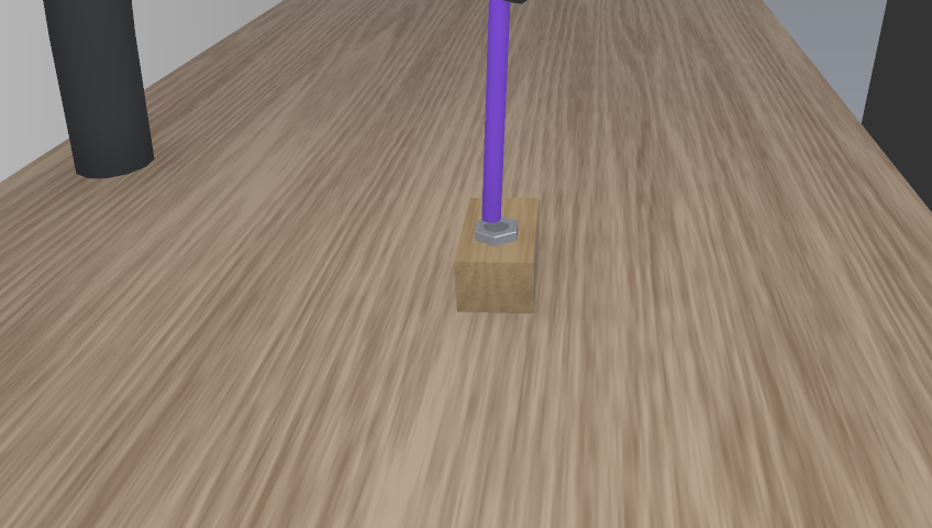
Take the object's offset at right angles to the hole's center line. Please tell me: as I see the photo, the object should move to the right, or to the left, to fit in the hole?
To the right
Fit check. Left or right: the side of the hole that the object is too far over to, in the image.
Left
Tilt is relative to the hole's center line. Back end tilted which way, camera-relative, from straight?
Away from the camera.
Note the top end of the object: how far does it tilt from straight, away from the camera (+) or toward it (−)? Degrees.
4°
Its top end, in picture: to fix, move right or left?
left
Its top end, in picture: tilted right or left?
right
